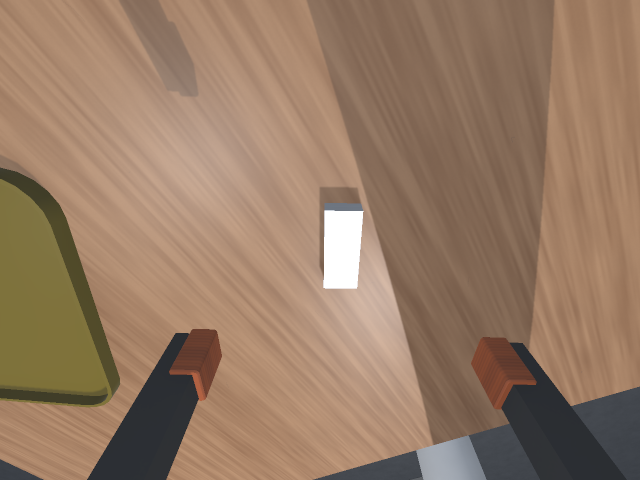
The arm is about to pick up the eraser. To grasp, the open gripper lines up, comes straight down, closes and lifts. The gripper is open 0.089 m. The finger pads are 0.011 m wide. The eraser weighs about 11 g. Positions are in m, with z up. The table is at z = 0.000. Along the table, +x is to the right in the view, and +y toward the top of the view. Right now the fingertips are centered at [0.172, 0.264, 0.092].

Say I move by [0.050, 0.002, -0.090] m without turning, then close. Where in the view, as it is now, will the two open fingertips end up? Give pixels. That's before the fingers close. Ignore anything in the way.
[347, 227] and [491, 230]

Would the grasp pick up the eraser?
No
